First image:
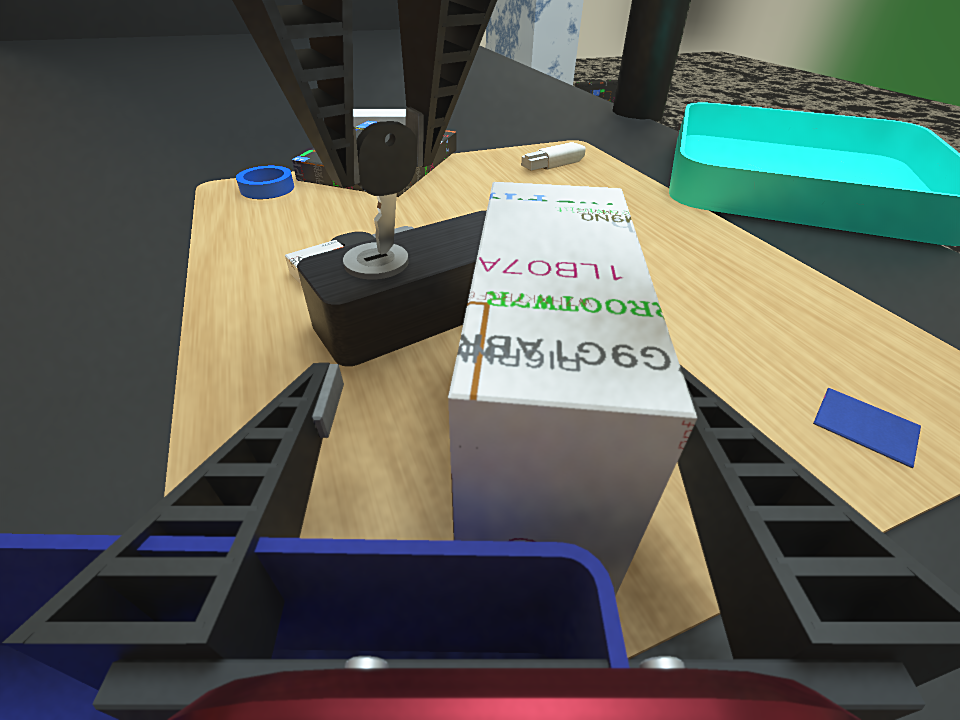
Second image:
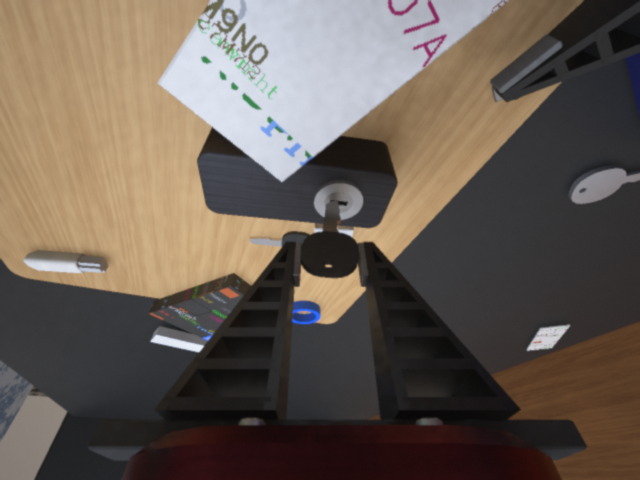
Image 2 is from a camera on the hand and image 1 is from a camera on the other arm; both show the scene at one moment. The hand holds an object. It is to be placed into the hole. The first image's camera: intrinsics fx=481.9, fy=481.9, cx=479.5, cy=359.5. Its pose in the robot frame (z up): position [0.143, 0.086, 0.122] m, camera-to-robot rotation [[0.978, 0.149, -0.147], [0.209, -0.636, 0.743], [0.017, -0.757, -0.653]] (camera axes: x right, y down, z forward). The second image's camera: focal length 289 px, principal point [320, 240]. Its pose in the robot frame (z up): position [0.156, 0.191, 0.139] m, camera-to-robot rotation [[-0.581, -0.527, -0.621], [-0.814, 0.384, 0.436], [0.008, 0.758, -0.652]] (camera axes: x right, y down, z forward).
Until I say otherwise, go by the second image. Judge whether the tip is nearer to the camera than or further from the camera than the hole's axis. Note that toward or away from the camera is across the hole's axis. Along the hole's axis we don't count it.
nearer
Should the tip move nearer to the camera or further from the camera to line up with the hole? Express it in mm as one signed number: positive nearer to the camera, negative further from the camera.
-2
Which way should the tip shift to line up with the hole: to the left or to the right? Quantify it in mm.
2 mm right
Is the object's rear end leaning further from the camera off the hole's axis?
no
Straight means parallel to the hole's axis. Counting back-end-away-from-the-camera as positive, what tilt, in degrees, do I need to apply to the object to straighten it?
7 degrees
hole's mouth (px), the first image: [375, 257]
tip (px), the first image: [382, 252]
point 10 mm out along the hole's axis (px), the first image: [372, 232]
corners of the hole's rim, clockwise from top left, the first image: [363, 258], [385, 252], [388, 255], [366, 261]
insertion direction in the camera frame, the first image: [-0.02, 0.76, 0.65]
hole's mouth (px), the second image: [338, 202]
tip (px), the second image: [334, 202]
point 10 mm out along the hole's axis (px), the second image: [339, 217]
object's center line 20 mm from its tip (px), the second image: [332, 229]
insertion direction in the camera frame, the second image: [-0.01, -0.76, 0.65]
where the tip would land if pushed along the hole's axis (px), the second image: [334, 199]
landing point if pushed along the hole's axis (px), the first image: [383, 257]
